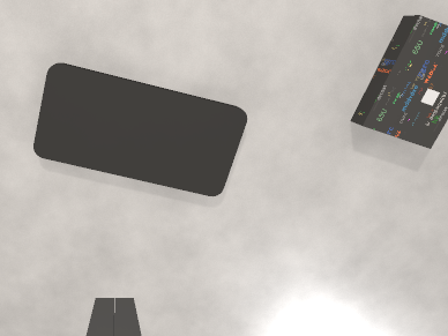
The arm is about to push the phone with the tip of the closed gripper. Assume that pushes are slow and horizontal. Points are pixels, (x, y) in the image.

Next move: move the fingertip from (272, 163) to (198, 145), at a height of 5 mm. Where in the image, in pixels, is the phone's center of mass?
(139, 132)

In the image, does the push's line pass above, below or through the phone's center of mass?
Through it

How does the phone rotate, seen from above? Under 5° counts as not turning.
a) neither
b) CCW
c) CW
a
